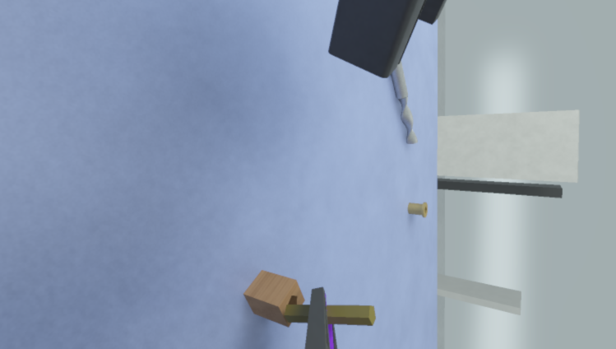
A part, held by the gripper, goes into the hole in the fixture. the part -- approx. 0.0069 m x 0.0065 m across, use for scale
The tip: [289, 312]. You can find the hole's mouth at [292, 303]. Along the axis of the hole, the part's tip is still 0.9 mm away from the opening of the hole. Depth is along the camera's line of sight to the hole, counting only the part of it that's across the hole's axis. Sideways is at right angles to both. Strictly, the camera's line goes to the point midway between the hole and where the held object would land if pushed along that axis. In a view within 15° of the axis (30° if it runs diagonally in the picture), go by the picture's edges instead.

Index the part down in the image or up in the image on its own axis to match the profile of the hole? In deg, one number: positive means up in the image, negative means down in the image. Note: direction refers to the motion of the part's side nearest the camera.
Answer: -1
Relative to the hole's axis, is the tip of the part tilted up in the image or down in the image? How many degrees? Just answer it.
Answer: Down, 14 degrees
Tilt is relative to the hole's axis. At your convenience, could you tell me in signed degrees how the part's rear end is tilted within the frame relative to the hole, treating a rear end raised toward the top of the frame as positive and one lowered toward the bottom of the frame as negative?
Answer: +14°
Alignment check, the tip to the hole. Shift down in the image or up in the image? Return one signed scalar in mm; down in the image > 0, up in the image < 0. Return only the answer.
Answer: -3.7
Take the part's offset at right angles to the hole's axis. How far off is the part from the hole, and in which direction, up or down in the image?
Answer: 3.7 mm down
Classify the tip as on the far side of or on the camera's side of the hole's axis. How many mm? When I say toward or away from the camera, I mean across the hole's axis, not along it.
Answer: Camera's side, 1.9 mm
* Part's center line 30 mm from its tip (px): [356, 314]
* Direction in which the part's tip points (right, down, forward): [-0.86, 0.21, 0.46]
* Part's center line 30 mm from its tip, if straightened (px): [354, 336]
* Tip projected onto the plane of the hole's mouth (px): [287, 311]
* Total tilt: 14 degrees
